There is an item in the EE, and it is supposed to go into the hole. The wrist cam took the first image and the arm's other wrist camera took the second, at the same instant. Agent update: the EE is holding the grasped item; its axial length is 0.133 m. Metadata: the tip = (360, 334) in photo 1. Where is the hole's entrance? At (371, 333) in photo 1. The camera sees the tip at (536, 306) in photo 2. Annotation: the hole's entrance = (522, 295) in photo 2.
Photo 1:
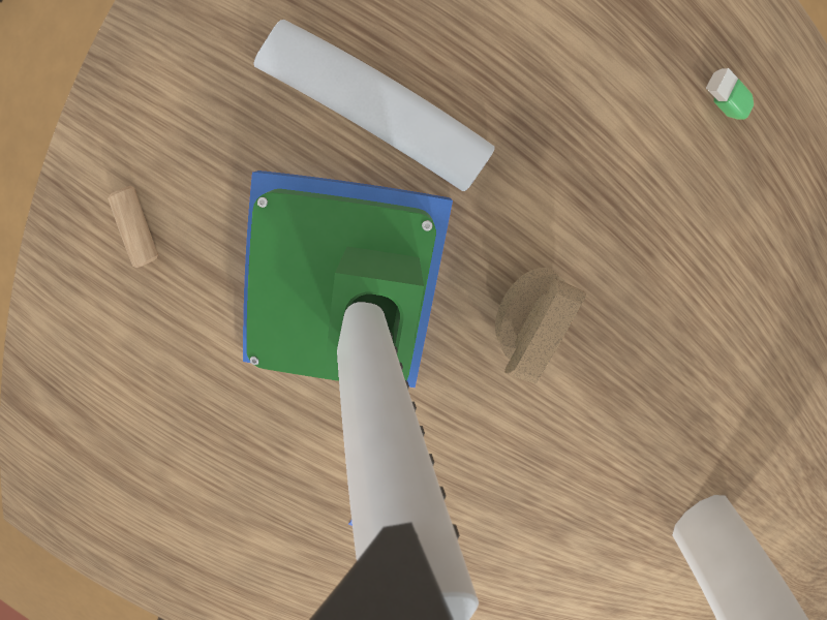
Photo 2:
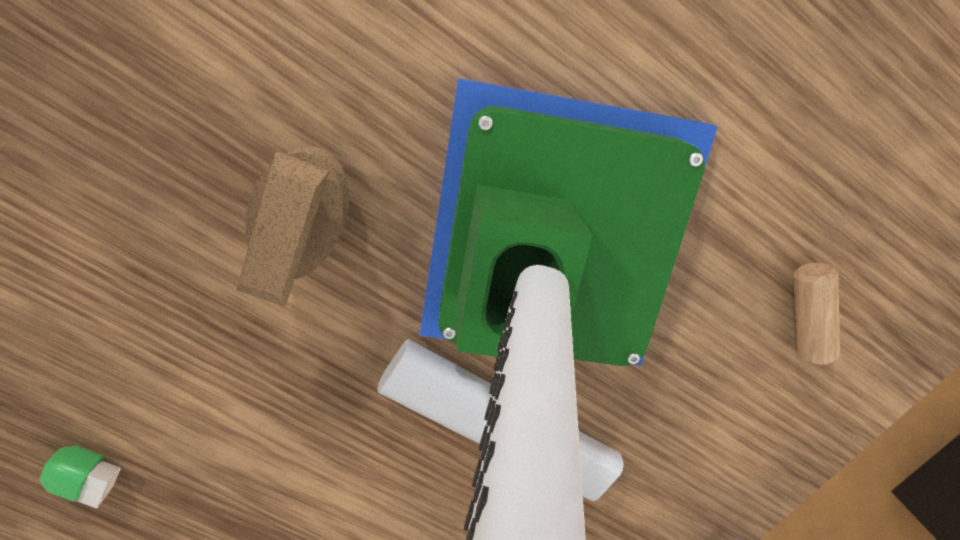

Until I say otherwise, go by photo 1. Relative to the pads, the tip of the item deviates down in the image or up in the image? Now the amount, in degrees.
Up, 3°

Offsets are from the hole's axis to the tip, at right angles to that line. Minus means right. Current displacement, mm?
4.6 mm

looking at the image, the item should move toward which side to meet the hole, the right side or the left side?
the right side

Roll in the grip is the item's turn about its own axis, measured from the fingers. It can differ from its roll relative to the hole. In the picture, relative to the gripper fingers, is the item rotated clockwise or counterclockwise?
It's rotated clockwise.

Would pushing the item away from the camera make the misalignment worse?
No

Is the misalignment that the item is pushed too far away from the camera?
No

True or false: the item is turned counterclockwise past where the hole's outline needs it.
False

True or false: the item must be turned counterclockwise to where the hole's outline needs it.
True

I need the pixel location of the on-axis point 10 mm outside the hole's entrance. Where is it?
(369, 344)

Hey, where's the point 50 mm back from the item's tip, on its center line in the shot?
(372, 400)

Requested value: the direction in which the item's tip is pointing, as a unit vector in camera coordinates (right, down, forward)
[-0.18, -0.38, 0.91]

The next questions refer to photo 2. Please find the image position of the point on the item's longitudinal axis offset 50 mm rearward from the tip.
(530, 388)

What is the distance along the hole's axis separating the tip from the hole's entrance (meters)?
0.0048 m

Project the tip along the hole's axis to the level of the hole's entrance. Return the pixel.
(534, 300)

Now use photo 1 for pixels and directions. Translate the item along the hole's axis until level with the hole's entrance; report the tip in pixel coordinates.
(361, 330)

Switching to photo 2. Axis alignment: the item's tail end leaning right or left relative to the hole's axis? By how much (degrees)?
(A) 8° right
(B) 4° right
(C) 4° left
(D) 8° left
D

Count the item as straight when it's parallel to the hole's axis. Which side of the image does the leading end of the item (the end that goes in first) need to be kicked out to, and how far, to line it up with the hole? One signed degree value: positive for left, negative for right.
8°
